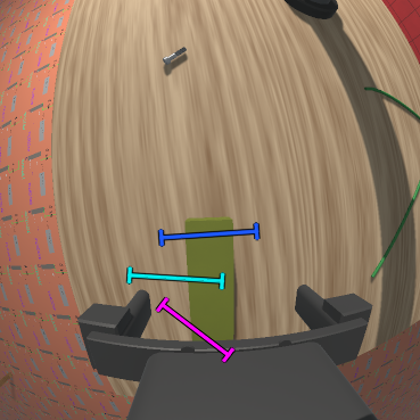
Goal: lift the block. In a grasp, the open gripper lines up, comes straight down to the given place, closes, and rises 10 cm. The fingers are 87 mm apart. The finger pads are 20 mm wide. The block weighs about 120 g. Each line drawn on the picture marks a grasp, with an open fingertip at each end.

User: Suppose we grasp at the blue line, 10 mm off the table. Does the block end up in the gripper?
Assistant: Yes
